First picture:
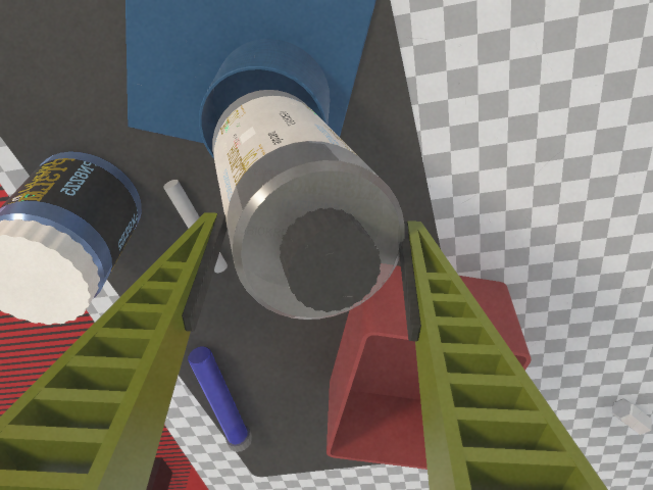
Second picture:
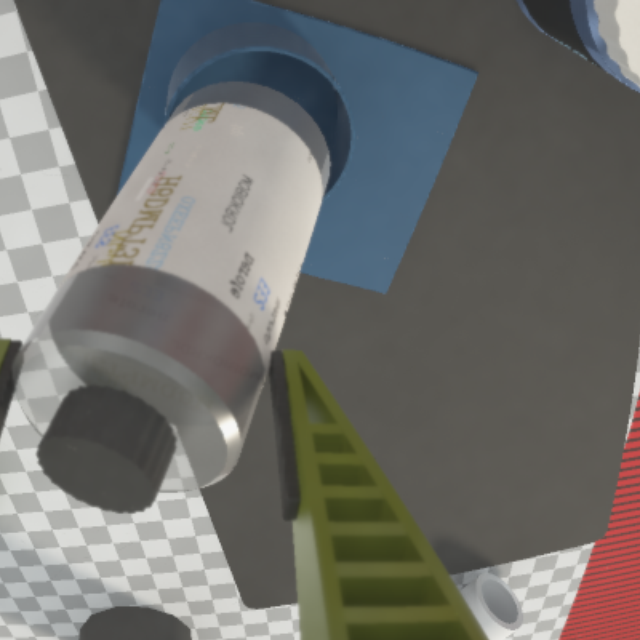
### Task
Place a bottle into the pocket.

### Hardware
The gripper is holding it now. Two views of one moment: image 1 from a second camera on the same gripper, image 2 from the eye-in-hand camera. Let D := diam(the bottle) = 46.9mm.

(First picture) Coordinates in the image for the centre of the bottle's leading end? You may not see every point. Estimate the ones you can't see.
(268, 145)

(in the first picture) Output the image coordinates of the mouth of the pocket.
(262, 130)

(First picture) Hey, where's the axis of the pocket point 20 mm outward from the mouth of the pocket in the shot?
(256, 152)

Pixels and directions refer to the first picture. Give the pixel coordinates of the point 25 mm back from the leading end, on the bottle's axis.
(278, 163)

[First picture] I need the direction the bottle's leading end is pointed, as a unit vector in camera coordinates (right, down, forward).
[-0.24, -0.44, 0.86]

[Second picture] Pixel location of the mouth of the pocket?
(259, 140)

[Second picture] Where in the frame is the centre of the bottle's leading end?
(247, 153)

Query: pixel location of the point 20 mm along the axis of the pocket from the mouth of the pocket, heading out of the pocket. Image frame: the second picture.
(264, 165)

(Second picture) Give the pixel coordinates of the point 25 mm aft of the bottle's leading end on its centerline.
(223, 203)

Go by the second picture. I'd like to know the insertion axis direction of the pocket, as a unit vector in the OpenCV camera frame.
[0.04, -0.63, 0.78]

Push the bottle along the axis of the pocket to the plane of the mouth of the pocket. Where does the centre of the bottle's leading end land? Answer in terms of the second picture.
(245, 137)

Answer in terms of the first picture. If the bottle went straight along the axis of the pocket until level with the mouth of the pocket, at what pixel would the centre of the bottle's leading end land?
(272, 131)

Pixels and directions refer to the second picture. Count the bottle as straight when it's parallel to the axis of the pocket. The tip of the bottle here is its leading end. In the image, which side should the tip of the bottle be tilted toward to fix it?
Left

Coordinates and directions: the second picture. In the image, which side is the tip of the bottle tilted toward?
Right

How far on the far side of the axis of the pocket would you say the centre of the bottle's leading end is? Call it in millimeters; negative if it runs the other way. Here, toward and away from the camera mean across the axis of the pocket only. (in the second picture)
-1.4

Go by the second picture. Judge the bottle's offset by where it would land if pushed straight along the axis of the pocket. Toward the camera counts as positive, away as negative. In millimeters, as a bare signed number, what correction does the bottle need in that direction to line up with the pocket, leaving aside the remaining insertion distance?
-1.4

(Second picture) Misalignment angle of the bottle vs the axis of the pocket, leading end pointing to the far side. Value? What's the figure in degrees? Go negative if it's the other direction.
-8

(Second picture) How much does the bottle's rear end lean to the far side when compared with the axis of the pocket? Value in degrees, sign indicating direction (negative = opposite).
8
